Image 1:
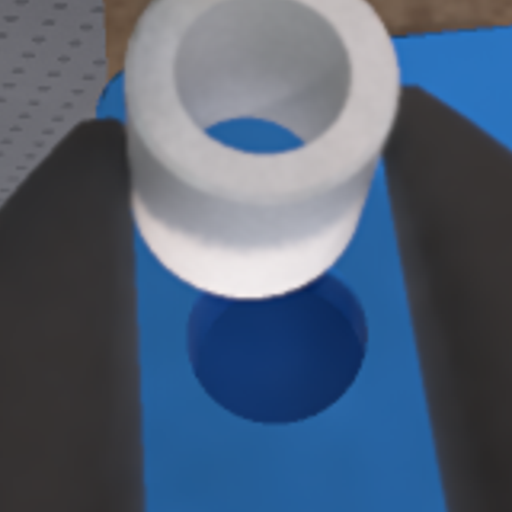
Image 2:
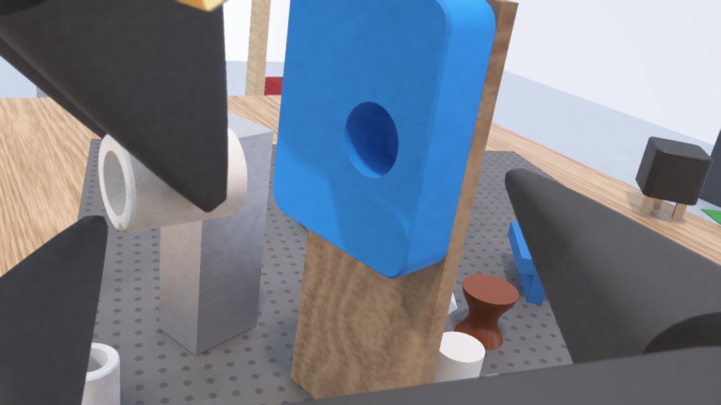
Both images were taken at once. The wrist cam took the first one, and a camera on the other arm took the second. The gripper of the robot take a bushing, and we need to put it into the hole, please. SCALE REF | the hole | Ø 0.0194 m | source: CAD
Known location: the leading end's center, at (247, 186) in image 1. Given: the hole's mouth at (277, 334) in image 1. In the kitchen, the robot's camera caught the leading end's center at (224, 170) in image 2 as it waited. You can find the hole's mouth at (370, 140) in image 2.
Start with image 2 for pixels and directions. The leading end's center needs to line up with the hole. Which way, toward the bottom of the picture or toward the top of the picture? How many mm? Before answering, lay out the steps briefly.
Leading end at (224, 170), hole at (370, 140)
Gap along the axis ≈ 43.2 mm
Pushed straight in, it lands at (372, 145)
Its miss has a component of 5.5 px toward the bottom of the picture
Scale that way ≈ 3.97 px/mm
Offset = 5.5 / 3.97 = 1.4 mm
Answer: 1.4 mm up
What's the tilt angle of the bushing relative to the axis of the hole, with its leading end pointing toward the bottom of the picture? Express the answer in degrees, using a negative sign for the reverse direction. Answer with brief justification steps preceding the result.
Leading end at (224, 170)
20 mm back along its center line: (127, 181)
If it were straight, that would be at (131, 186)
The difference has a component of 4.9 px toward the top of the picture
At about 5.4 px/mm, that's 4.9 / 5.4 = 0.9 mm
Its back end leans asin(0.9 / 20) = 3° that way, so its leading end points toward the bottom of the picture
Answer: 3
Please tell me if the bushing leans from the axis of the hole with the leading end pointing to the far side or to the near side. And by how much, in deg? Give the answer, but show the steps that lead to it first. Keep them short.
If it were straight, the bushing would be seen about 59° from end-on
It's seen about 64° from end-on
Its back end leans 64 - 59 = 5° to the far side, so its leading end points to the near side
Answer: 5° to the near side
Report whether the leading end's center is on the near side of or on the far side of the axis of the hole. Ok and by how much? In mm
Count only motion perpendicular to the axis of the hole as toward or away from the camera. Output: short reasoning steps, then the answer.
Image 2: leading end at (224, 170), hole at (370, 140)
Image 1: leading end at (247, 186), hole at (277, 334)
Let g be the gap along the axis, d the offset away from image 2's camera, and s the offset downward in image 2
s ≈ 1.4 mm
In image 2 it looks 30.6 mm out along the axis: 0.72 g + 0.7 d = 30.6
In image 1 it looks -1.0 mm across the axis (right is positive): 0.91 d - 0.41 s = -1.0
Solving: g = 43.0 mm, d = -0.5 mm
Answer: 0.5 mm to the near side
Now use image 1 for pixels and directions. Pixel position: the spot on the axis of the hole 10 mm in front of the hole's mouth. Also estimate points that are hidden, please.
(274, 308)
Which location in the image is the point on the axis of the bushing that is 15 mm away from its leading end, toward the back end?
(257, 114)
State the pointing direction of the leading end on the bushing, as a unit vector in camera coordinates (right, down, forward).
[-0.13, 0.38, 0.92]
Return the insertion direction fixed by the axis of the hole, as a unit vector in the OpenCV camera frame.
[-0.03, 0.38, 0.92]
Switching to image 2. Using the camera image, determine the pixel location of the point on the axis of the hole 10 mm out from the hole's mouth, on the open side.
(341, 144)
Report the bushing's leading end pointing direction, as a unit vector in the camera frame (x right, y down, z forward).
[0.77, -0.14, 0.62]
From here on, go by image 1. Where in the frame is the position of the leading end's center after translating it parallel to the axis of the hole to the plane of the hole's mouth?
(266, 325)
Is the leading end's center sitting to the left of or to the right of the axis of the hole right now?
left
